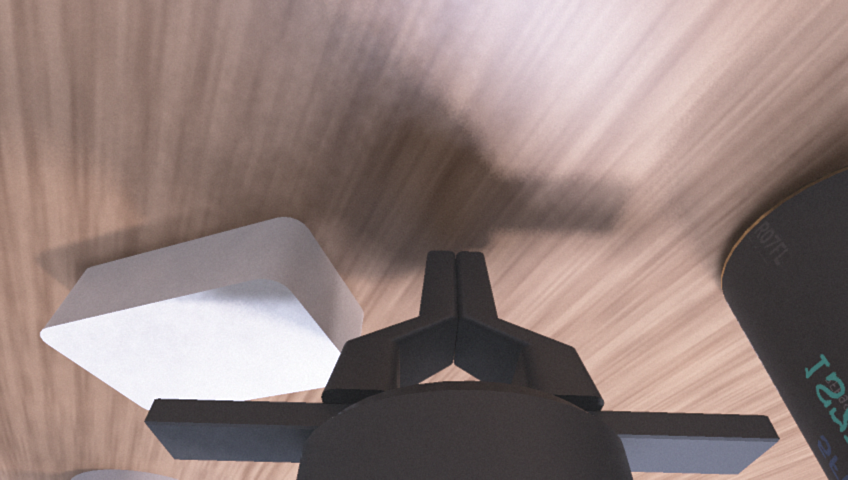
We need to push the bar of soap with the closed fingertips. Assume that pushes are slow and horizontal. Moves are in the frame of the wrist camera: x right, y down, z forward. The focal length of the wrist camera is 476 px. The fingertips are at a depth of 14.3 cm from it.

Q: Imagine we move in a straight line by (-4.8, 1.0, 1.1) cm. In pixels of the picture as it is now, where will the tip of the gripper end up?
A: (303, 308)

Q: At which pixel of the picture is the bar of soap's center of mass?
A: (217, 325)

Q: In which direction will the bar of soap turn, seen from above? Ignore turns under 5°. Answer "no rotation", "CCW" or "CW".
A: no rotation

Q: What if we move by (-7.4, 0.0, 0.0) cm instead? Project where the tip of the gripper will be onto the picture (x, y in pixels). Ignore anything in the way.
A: (206, 279)

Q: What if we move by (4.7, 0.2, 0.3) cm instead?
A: (605, 284)

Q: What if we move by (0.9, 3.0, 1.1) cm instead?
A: (479, 369)
